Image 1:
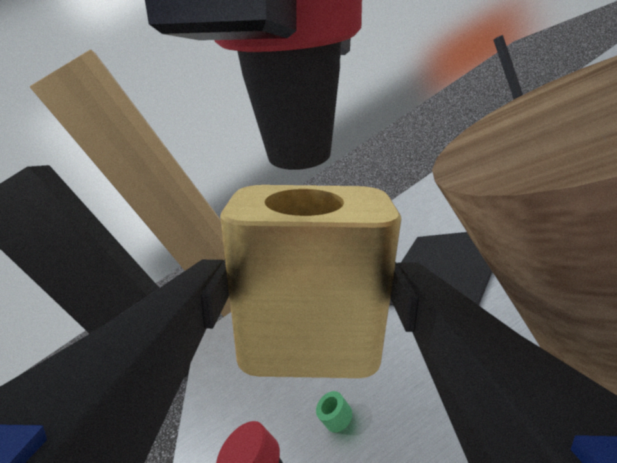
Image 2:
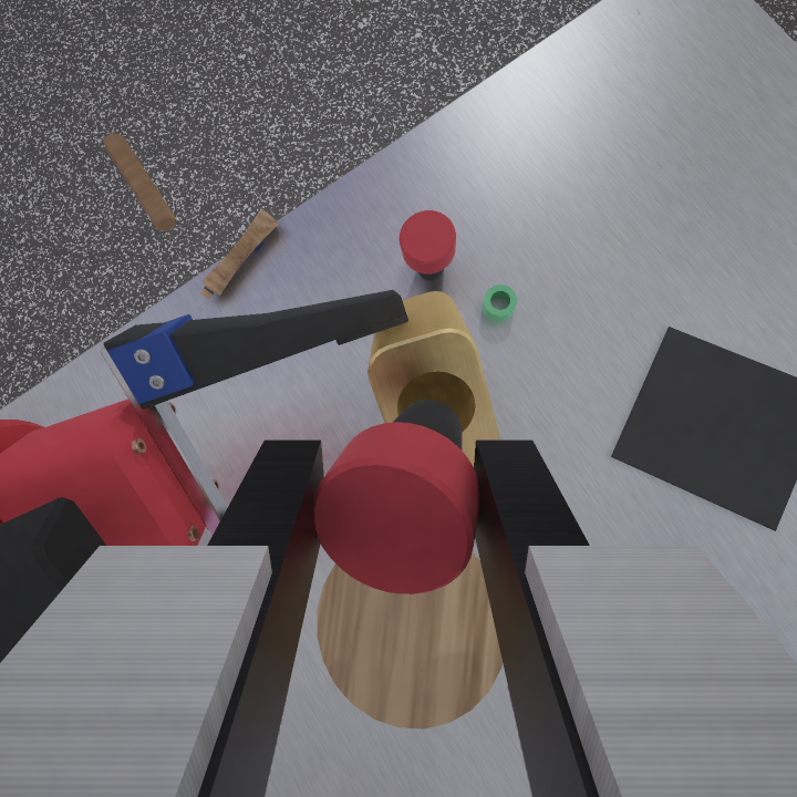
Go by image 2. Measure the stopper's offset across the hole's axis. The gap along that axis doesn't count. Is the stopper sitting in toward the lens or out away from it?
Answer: in

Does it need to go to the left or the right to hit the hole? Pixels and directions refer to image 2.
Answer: right

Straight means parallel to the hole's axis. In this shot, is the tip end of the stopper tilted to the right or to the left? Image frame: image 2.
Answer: It's tilted to the right.

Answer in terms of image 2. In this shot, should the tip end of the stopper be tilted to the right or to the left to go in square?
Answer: It should be tilted to the left.

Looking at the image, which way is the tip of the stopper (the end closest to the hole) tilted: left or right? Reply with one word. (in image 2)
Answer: right

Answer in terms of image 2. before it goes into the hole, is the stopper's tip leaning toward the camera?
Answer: no

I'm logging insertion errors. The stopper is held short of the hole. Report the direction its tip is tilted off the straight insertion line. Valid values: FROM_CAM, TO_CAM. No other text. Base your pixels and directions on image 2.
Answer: FROM_CAM

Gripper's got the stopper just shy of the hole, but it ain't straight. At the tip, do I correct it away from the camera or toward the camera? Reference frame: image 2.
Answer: Toward
